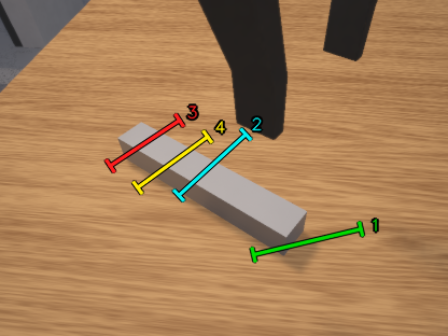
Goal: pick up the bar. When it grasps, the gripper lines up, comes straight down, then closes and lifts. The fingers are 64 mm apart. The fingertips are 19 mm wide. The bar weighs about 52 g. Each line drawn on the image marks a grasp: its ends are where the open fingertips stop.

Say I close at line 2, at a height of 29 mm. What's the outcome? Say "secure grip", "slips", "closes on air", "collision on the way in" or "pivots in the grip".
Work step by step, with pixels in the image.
Open fingertips: [178, 195] and [245, 134]
Way in: clear.
Between the pads: nothing. They close 9 mm short of it.
Answer: closes on air
